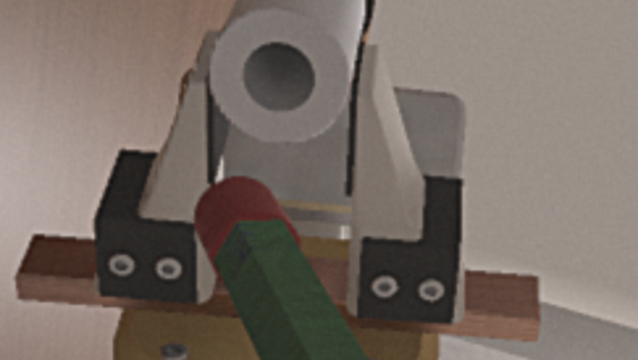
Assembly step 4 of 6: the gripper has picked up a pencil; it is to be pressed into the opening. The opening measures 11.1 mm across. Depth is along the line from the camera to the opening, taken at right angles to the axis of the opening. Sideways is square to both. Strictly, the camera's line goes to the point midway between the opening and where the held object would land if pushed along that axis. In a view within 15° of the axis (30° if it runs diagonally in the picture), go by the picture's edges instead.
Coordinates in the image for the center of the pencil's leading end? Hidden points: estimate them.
(235, 213)
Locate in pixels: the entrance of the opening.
(278, 77)
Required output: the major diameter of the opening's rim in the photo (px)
73
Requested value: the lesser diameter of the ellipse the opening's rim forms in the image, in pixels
68
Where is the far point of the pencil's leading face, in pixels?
(225, 245)
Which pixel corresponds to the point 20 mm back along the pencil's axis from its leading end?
(269, 278)
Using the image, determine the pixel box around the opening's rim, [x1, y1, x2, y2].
[243, 42, 314, 112]
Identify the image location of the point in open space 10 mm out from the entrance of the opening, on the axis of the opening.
(271, 98)
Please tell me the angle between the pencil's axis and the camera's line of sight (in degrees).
23.9
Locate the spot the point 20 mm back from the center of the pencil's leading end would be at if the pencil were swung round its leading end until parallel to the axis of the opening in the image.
(210, 285)
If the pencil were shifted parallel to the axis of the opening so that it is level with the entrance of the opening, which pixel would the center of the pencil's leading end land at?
(277, 89)
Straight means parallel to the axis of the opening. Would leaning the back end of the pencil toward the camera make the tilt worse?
Yes
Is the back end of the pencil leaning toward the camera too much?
Yes
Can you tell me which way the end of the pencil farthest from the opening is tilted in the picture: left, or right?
Right
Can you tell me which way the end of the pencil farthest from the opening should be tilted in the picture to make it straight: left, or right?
Left
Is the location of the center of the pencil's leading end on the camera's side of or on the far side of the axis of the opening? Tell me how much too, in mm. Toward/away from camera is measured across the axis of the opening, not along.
2 mm to the far side
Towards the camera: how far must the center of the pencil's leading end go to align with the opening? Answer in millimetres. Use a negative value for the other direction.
+2
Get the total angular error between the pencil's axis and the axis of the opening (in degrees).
19.0
